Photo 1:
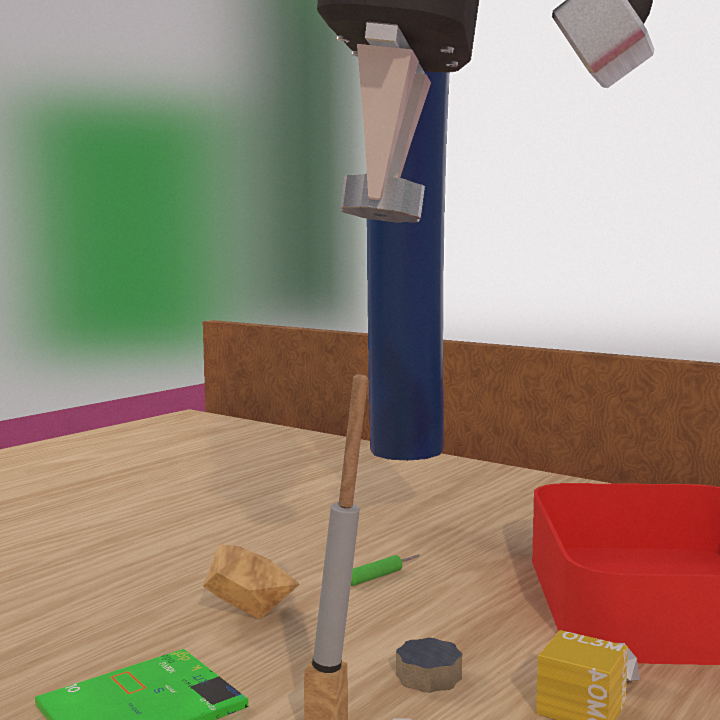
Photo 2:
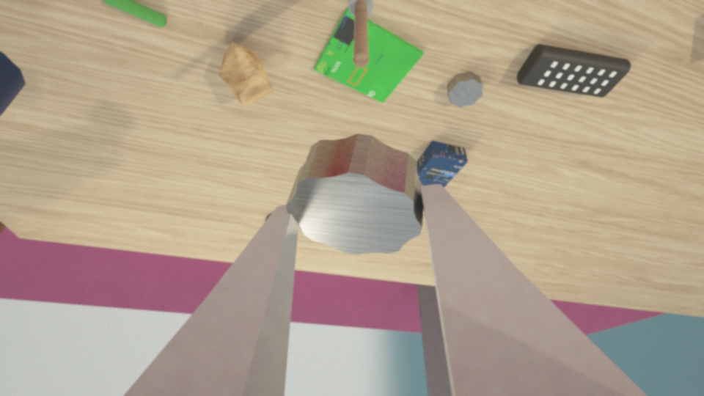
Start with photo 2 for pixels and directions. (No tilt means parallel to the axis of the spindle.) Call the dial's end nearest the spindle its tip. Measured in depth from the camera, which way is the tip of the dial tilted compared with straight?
Toward the camera

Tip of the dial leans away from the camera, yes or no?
No

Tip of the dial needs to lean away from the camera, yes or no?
Yes

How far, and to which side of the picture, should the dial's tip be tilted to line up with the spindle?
9° to the left

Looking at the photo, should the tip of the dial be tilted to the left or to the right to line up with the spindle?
To the left.
